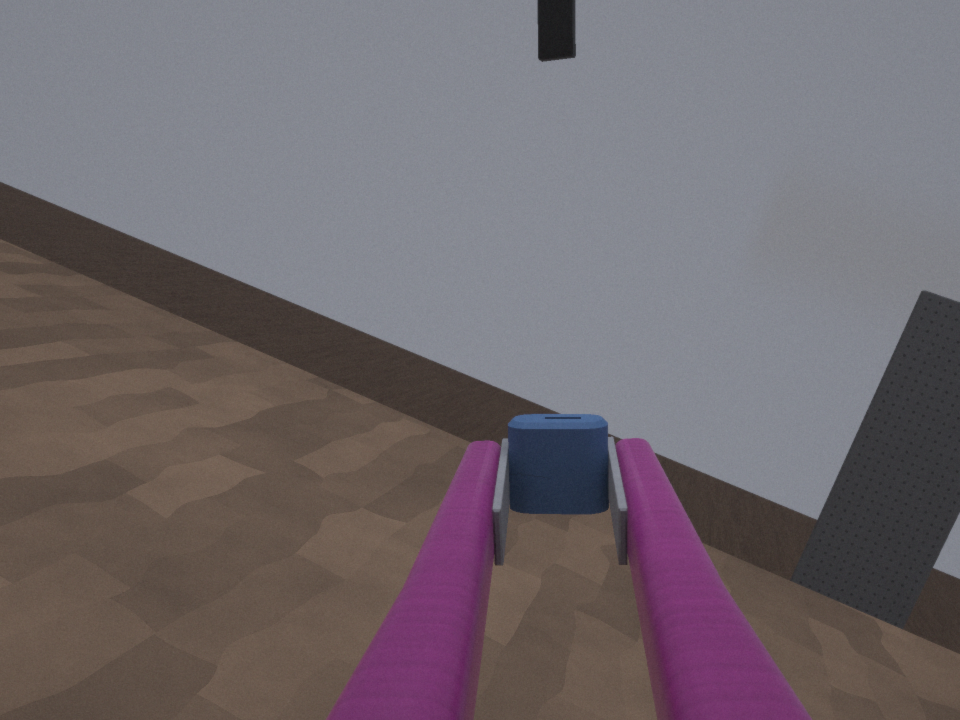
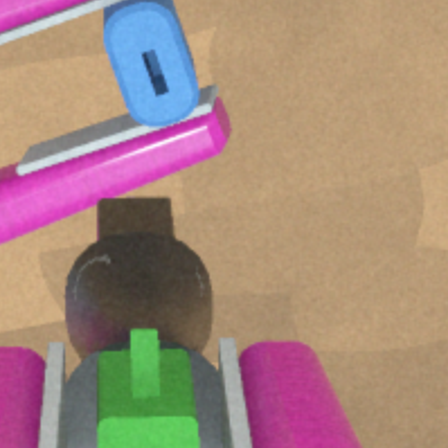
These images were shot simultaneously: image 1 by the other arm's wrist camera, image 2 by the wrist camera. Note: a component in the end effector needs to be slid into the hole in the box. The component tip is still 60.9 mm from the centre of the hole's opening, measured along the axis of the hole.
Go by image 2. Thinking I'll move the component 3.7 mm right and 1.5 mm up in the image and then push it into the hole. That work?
No. Roll the component 17.2 deg counterclockwise, as seen from its back end. Then make that move, and push it straight in.
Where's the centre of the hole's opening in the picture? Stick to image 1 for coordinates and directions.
(562, 417)
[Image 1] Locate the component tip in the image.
(556, 58)
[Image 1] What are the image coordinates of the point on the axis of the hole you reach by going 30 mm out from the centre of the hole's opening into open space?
(560, 247)
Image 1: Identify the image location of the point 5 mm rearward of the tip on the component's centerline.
(556, 27)
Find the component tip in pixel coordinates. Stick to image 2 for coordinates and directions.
(133, 223)
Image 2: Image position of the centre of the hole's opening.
(155, 72)
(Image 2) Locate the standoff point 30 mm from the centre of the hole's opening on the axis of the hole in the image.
(161, 132)
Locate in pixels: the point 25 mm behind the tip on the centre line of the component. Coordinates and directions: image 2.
(138, 309)
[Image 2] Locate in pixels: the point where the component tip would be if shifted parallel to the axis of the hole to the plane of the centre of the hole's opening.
(127, 83)
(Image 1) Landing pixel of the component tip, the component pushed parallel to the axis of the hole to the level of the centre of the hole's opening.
(563, 421)
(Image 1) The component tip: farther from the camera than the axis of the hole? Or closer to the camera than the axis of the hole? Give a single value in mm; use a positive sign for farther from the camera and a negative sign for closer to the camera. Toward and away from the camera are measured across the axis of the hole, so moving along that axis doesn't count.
-4.0
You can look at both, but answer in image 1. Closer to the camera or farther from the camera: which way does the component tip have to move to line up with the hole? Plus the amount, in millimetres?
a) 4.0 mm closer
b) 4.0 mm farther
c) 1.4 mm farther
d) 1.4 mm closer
b
